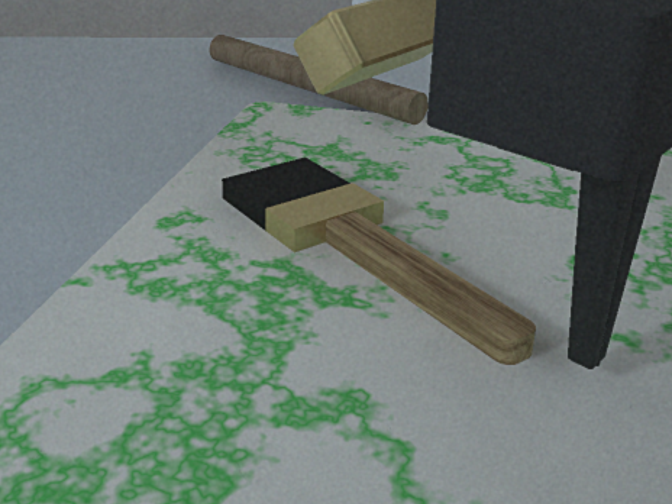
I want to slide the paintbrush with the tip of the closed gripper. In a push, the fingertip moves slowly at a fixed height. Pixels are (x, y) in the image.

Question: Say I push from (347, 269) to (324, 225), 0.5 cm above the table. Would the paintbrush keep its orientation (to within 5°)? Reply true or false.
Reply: true
